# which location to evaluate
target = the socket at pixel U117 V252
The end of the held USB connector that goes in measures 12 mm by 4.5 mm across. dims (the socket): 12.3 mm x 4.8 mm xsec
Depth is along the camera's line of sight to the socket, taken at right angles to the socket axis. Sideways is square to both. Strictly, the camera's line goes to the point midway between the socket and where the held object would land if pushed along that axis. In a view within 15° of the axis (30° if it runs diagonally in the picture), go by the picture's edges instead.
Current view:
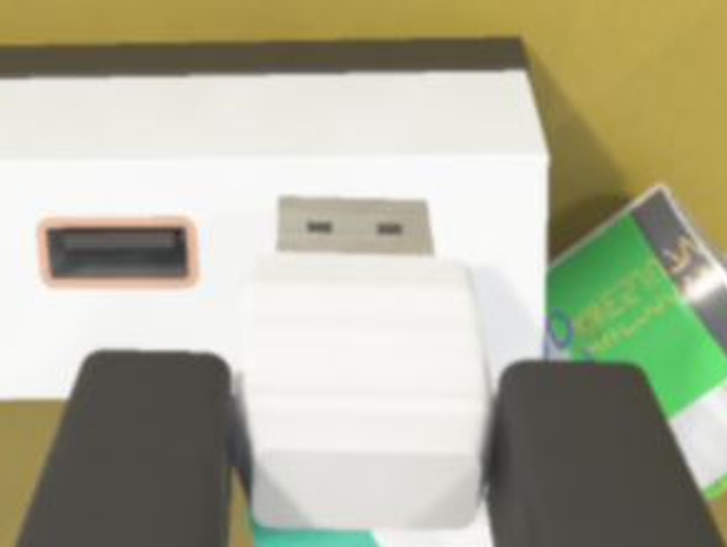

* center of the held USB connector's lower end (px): (351, 221)
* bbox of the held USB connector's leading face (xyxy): [275, 193, 428, 248]
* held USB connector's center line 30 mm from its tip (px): (362, 430)
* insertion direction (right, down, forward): [0.05, -0.39, 0.92]
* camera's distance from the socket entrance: 14.5 cm
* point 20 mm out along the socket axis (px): (70, 327)
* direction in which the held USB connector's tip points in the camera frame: [-0.02, -0.56, 0.83]
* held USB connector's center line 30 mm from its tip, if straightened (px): (328, 346)
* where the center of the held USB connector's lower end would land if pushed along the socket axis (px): (356, 193)
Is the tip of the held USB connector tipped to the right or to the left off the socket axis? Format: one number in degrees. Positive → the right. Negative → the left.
-8.4
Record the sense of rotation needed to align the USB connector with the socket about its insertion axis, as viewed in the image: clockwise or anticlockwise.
anticlockwise
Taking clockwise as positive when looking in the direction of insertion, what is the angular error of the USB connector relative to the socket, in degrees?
4.0°
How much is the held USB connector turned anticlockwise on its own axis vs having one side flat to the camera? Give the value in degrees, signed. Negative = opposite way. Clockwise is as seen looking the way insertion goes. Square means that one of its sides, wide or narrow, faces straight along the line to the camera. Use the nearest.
-5.3
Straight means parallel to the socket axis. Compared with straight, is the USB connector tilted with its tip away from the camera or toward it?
It's tilted with its tip toward the camera.
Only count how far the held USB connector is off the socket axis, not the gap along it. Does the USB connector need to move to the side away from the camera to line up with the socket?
Yes
